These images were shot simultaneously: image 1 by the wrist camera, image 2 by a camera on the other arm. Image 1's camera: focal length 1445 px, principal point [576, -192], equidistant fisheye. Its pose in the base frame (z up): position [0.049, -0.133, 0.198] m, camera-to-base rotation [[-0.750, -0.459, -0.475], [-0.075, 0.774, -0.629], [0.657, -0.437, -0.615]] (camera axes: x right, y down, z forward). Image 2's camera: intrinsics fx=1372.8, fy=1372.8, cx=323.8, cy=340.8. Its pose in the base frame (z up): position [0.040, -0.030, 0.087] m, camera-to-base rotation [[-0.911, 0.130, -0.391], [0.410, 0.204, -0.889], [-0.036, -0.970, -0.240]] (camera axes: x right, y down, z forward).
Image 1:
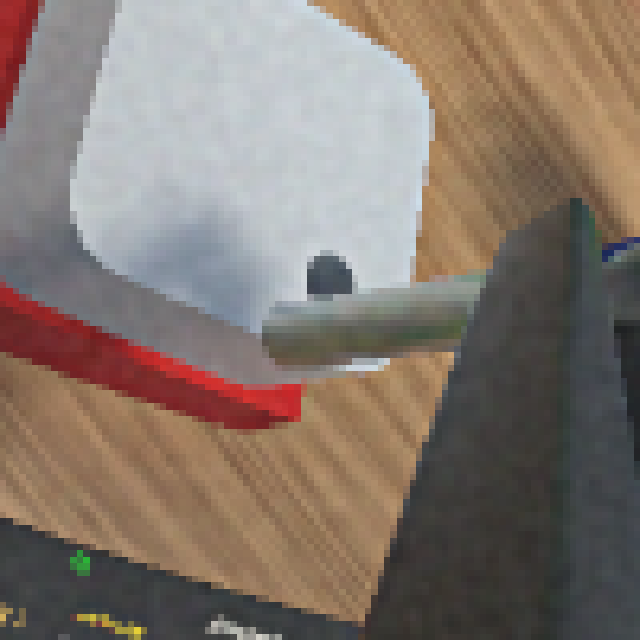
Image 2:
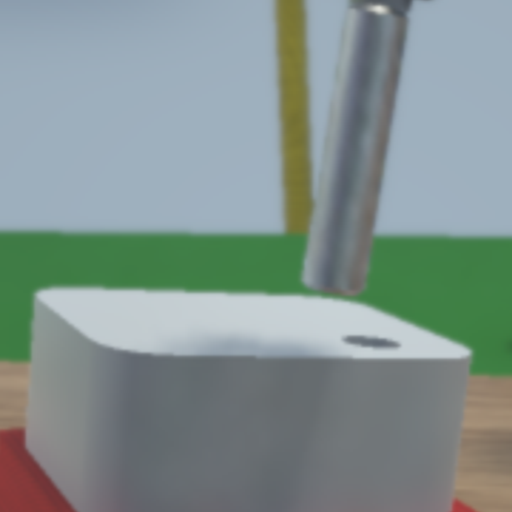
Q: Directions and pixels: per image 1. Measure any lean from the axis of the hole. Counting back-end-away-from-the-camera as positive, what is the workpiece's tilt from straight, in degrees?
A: 3 degrees
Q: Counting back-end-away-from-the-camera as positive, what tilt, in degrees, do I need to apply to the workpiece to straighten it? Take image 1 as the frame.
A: -3 degrees
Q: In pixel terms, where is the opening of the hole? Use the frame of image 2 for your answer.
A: [371, 342]
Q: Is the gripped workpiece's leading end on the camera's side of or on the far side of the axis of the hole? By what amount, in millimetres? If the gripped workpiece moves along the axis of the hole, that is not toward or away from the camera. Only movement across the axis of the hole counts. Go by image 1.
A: 17 mm to the camera's side
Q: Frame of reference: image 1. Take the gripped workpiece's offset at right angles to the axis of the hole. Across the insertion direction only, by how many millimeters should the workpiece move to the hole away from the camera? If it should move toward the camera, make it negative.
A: +17 mm
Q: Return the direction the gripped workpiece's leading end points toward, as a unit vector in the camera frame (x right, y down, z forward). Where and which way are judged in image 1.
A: [-0.80, 0.32, 0.51]
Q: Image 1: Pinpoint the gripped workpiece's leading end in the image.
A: [282, 337]
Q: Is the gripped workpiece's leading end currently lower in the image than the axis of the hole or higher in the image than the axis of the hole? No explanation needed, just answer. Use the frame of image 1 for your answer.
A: lower
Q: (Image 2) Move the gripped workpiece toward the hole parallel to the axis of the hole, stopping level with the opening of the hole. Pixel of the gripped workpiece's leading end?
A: [324, 361]
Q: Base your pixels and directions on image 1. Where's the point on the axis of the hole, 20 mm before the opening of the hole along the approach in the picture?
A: [439, 259]
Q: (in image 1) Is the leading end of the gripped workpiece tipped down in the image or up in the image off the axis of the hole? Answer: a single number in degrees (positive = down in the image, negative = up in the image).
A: -2
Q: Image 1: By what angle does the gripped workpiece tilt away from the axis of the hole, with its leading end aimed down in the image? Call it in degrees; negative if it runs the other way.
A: -2
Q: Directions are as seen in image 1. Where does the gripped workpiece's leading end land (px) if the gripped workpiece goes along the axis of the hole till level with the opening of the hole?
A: [236, 345]
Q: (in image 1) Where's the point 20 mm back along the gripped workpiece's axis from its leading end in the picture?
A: [407, 320]
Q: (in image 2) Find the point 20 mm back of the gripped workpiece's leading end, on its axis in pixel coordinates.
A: [358, 129]
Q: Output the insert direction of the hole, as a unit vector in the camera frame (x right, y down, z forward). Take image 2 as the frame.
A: [-0.10, 0.98, 0.18]
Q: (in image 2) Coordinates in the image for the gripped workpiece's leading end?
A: [332, 290]
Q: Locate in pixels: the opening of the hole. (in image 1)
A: [330, 284]
